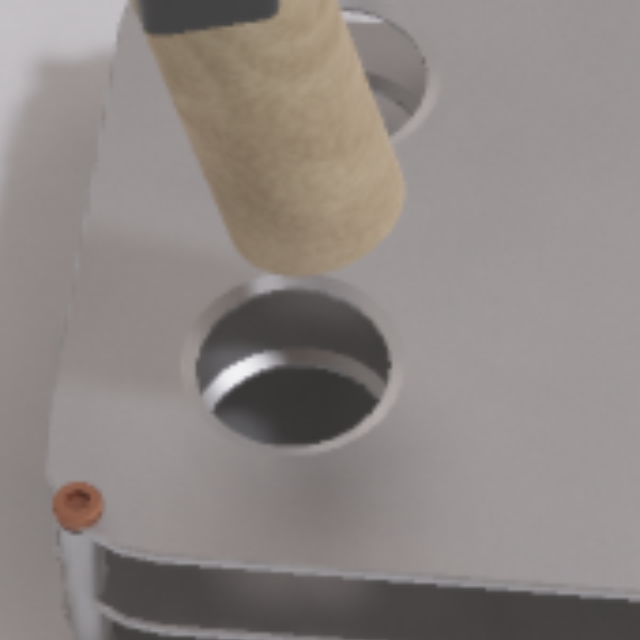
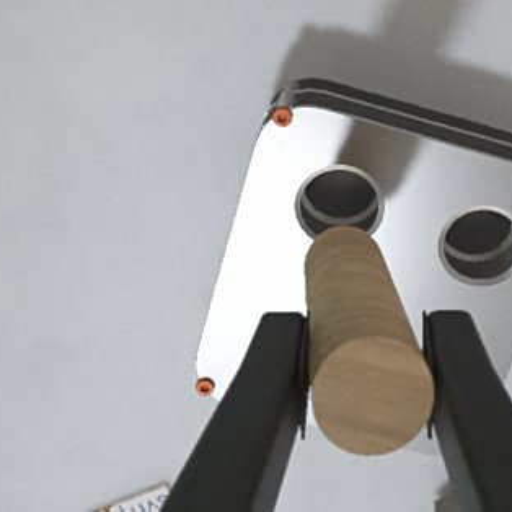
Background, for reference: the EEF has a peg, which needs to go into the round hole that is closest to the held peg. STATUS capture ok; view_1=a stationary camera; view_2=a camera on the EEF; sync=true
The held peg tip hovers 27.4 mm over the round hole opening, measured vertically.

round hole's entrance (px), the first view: (293, 362)
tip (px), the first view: (315, 204)
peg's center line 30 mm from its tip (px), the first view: (247, 34)
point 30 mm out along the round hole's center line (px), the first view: (284, 209)
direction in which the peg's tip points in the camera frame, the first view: [0.26, 0.67, 0.70]
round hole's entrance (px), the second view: (339, 207)
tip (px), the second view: (343, 265)
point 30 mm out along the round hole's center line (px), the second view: (335, 257)
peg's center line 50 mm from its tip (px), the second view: (359, 338)
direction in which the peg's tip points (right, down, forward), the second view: [-0.09, -0.06, 0.99]
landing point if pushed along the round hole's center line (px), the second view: (346, 219)
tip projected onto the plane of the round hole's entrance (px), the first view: (322, 344)
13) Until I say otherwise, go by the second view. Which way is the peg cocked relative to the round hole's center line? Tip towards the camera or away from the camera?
away
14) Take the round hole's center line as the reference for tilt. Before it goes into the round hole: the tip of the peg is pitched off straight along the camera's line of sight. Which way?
Away from the lens
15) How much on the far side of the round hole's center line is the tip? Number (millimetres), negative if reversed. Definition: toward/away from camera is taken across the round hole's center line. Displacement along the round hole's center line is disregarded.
4
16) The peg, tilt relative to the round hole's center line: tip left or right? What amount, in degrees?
left, 4.5°
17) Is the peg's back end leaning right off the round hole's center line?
yes
